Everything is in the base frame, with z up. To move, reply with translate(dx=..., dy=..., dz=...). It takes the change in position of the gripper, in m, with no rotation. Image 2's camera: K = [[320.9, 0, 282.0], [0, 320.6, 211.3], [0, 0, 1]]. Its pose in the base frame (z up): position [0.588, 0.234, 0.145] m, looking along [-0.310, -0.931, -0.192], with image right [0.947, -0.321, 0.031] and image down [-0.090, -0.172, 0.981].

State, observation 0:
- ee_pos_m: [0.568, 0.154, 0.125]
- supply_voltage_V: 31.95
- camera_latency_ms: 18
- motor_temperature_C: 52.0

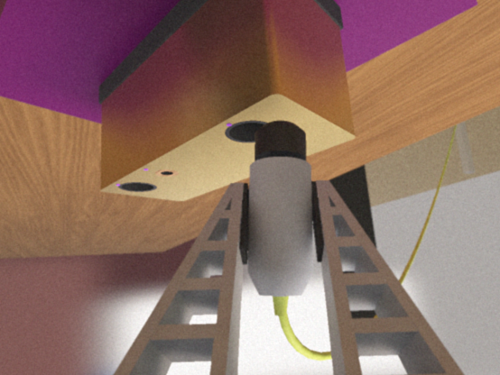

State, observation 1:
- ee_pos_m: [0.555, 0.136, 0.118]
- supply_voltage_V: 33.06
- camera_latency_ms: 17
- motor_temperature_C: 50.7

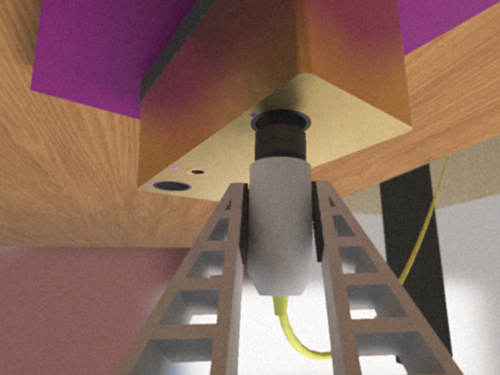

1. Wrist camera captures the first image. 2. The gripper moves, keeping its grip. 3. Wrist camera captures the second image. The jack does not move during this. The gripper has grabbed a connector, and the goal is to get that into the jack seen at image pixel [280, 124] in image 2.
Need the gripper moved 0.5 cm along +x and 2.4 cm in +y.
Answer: translate(dx=0.005, dy=0.024, dz=0.000)
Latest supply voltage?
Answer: 33.06 V
